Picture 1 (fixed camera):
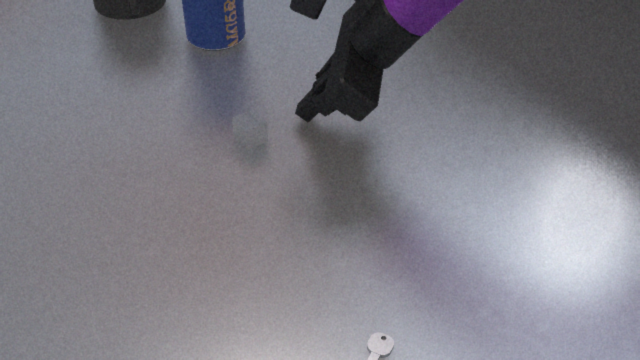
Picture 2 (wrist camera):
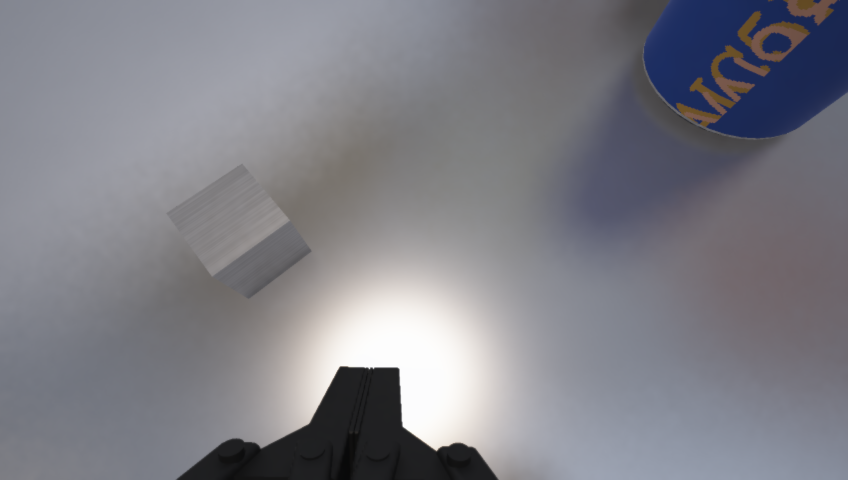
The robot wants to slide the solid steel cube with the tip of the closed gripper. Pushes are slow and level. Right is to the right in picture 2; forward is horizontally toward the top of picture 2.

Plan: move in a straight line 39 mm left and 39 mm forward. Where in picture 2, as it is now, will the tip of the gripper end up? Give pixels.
(247, 256)

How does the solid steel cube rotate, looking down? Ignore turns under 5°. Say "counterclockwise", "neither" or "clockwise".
clockwise
